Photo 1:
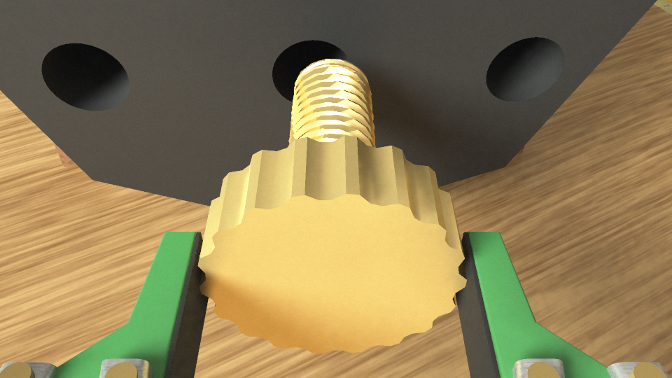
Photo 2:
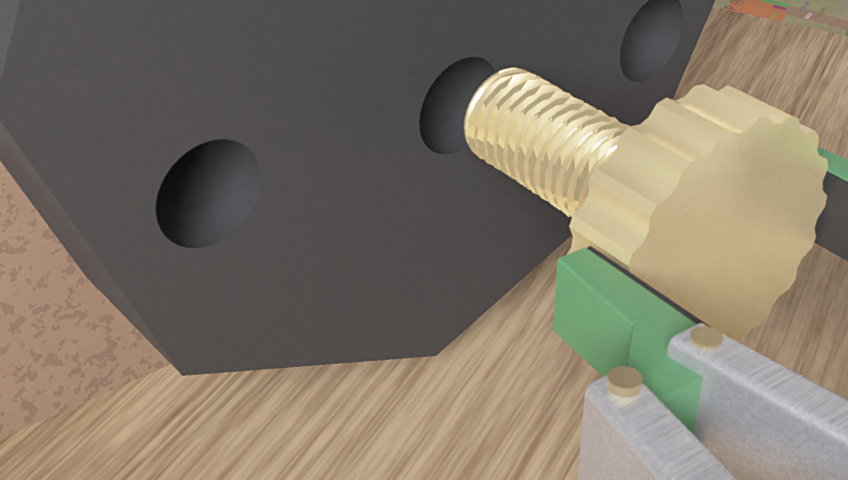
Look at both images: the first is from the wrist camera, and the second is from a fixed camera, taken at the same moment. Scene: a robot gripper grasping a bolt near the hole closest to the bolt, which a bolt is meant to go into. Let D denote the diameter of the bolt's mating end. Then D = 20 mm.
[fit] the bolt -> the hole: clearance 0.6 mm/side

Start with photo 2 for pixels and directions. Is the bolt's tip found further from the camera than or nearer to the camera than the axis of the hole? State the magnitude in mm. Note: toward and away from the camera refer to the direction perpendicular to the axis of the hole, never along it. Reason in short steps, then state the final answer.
Photo 2: tip at (501, 112), hole at (459, 106)
Photo 1: tip at (332, 90), hole at (312, 74)
Let g be the gap along the axis, d the offset away from photo 2's camera, and s the offset downward in photo 2
s ≈ -3.1 mm
In photo 2 it looks 7.7 mm out along the axis: 0.76 g + 0.65 d + 0.01 s = 7.7
In photo 1 it looks 4.7 mm across the axis (right is positive): 0.74 d - 0.67 s = 4.7
Solving: g = 7.1 mm, d = 3.5 mm
Answer: 3.5 mm further
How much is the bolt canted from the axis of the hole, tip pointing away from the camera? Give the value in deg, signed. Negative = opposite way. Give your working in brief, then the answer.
Tip at (501, 112)
50 mm back along its center line: (681, 222)
If it were straight, that would be at (696, 224)
The difference has a component of 12.2 px nearer to the camera
At about 2.83 px/mm, that's 12.2 / 2.83 = 4.3 mm
Its tail end leans asin(4.3 / 50) = 5° that way, so its tip points further from the camera
Answer: 5
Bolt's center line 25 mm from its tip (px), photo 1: (332, 155)
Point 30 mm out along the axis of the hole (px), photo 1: (319, 153)
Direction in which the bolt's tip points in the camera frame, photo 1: [0.00, -0.70, 0.71]
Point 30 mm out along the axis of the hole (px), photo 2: (565, 168)
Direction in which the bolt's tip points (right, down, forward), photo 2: [-0.57, -0.45, 0.69]
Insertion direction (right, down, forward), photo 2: [-0.64, -0.45, 0.62]
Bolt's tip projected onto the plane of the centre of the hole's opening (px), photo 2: (477, 98)
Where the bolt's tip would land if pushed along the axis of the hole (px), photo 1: (330, 73)
